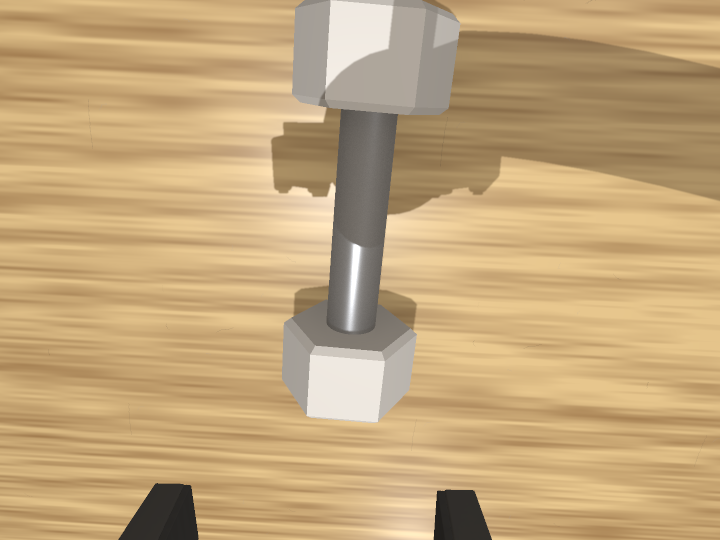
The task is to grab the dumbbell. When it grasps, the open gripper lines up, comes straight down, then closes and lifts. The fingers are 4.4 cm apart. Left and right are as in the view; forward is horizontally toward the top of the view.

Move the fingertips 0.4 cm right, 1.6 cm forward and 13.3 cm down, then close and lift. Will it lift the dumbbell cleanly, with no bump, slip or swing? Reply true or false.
false

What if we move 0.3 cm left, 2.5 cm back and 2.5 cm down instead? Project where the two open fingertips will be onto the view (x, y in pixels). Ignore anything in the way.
(230, 508) and (407, 512)

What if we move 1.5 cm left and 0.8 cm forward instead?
(110, 473) and (354, 479)

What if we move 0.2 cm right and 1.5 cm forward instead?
(195, 444) and (449, 449)
